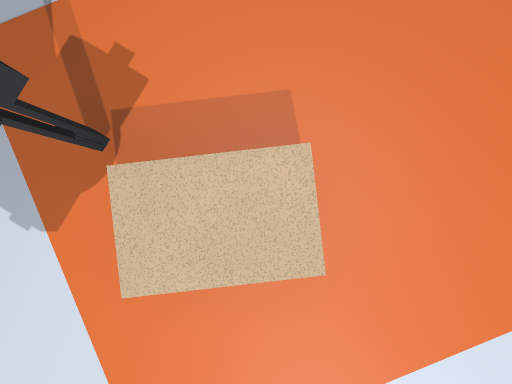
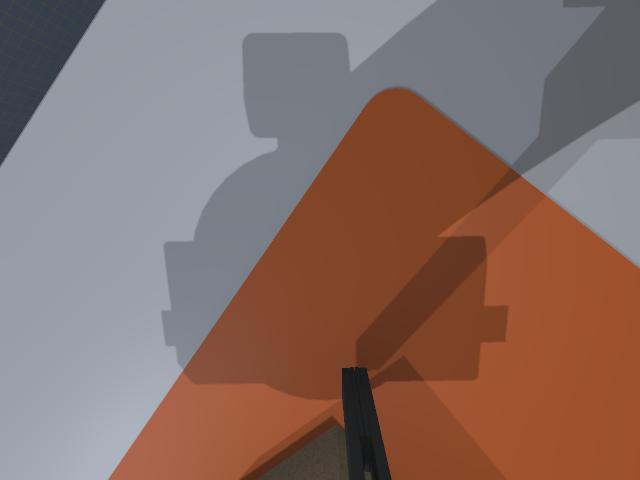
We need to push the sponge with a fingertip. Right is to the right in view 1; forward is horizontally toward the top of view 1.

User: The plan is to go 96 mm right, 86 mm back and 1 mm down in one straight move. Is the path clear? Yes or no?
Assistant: No
